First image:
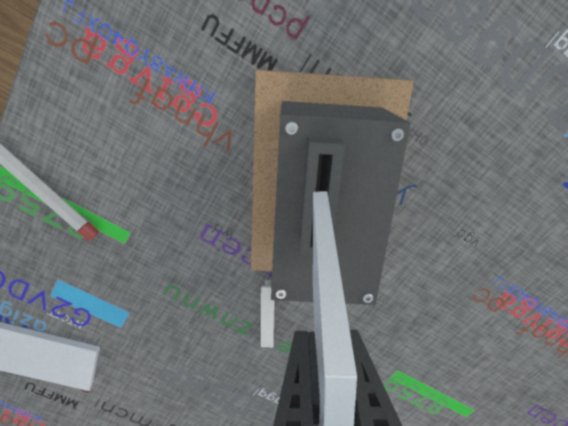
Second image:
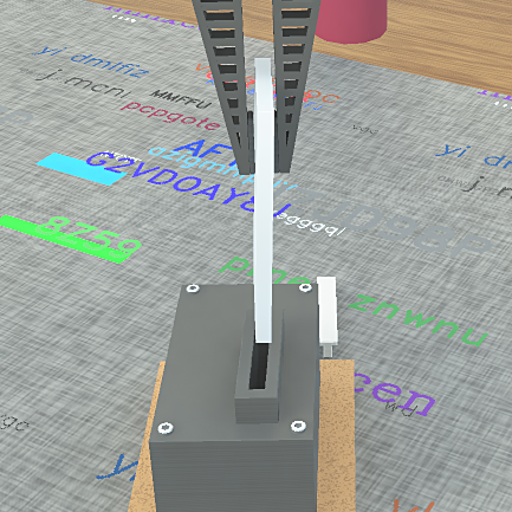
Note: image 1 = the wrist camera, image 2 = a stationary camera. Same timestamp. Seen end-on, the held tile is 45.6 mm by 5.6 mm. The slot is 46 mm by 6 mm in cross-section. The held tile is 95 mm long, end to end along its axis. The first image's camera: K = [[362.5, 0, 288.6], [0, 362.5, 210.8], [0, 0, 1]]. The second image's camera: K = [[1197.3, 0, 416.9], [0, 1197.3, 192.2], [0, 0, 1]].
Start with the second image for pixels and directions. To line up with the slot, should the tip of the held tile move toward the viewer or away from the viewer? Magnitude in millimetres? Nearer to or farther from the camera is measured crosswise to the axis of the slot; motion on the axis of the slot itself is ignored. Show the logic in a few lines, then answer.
The second image: leading end at (262, 307), slot at (260, 350)
The first image: leading end at (319, 240), slot at (320, 203)
Let g be the gap along the axis, d the offset away from the second image's camera, and s the offset to the right in the second image
s ≈ 1.3 mm
In the second image it looks 16.4 mm out along the axis: 0.8 g + 0.6 d = 16.4
In the first image it looks 15.6 mm out along the axis: 0.39 g + 0.9 d - 0.2 s = 15.6
Solving: g = 10.8 mm, d = 12.9 mm
Final answer: 12.9 mm toward
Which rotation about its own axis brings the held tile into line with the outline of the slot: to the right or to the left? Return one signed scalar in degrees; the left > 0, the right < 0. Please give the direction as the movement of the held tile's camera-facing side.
5
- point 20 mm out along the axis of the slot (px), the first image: (324, 222)
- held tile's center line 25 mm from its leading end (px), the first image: (322, 271)
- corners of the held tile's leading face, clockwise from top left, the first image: (313, 191), (327, 191), (325, 283), (312, 283)
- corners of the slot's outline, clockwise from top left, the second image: (256, 315), (271, 315), (264, 388), (248, 389)
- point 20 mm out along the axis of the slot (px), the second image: (258, 307)
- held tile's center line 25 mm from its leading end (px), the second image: (262, 253)
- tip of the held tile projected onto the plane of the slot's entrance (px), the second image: (263, 330)
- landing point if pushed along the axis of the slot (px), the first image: (317, 229)
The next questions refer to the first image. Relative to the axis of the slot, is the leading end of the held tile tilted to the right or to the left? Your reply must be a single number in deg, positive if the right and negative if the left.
3
